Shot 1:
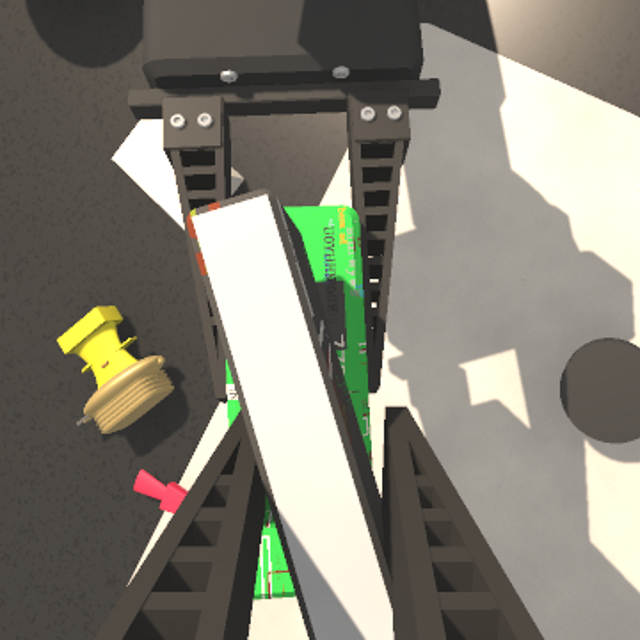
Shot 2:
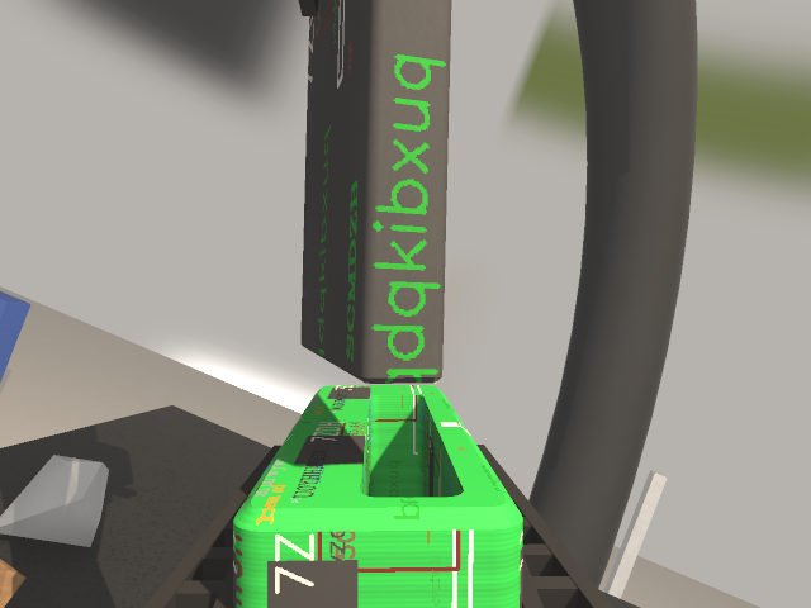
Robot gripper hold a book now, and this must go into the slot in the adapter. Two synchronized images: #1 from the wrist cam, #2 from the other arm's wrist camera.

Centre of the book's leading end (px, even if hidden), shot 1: (319, 380)
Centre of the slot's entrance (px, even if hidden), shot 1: (280, 375)
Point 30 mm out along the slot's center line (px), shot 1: (275, 388)
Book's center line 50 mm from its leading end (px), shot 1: (317, 415)
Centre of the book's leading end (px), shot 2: (350, 359)
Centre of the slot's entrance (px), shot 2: (401, 428)
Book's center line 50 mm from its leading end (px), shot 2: (357, 113)
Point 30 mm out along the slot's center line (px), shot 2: (402, 280)
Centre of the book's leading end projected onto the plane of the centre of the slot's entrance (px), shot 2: (350, 428)
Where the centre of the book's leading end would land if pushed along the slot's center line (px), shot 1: (319, 374)
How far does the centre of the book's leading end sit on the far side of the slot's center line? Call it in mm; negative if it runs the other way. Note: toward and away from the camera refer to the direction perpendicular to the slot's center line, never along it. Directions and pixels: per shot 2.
+0.6
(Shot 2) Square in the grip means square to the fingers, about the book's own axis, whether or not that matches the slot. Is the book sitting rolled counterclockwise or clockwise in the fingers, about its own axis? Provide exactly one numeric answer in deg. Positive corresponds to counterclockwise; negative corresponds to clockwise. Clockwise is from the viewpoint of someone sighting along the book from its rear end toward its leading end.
+18
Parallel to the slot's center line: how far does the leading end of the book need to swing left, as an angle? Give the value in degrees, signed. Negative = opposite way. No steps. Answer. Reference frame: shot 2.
-1
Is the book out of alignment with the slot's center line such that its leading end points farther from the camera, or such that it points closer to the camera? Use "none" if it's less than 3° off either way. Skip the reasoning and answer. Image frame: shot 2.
none
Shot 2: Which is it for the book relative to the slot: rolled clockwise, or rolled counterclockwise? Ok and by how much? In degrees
Counterclockwise, 14°
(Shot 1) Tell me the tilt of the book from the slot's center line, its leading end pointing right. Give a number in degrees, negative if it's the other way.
+1
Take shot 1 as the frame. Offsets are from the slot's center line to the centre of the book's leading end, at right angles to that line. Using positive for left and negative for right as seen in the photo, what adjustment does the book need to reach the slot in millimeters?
+10.5 mm
